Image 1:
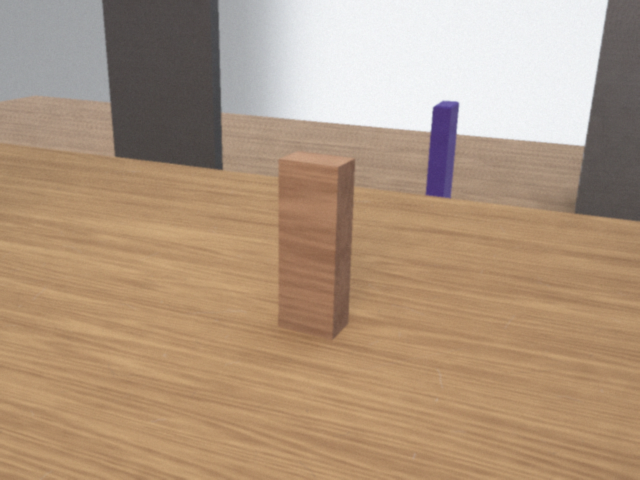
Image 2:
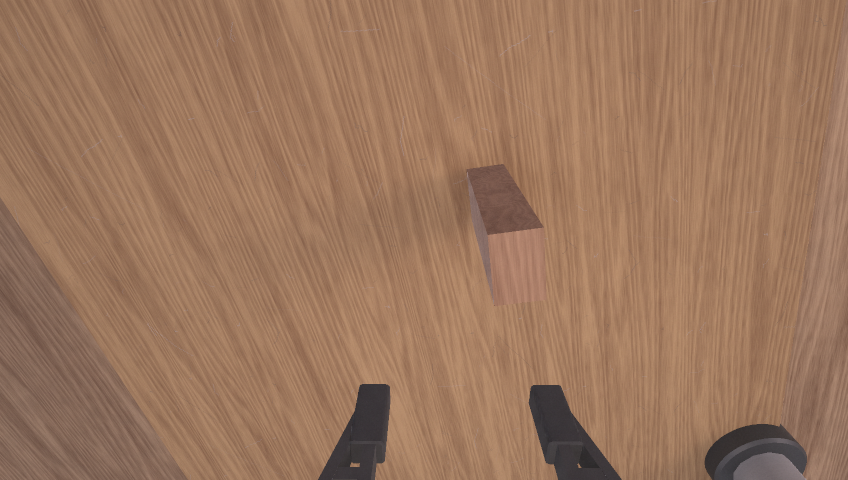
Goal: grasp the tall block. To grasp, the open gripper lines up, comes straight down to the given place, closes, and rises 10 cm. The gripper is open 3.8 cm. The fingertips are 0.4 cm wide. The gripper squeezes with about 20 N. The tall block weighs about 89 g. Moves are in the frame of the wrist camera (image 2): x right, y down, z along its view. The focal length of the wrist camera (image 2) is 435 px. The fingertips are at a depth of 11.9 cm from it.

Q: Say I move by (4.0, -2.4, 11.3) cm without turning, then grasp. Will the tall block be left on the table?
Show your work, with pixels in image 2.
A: Open fingertips: (482, 273) and (553, 273)
Their height above the table: 11.9 cm
Way in: clear.
The fingers overlap it by 0.4 cm from their tips.
Width at the pads: 2.8 cm
Once gripped, the pads press on it about 10° from head-on.
Weight: about 89 g
Center of mass: (499, 223), 0.5 cm horizontally from the middle of where it's gripped
The pads can hold that.
Answer: No.

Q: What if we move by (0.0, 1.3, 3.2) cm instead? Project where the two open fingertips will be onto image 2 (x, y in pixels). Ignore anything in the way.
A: (397, 397) and (506, 398)

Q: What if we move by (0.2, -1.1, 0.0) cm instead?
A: (397, 353) and (536, 353)
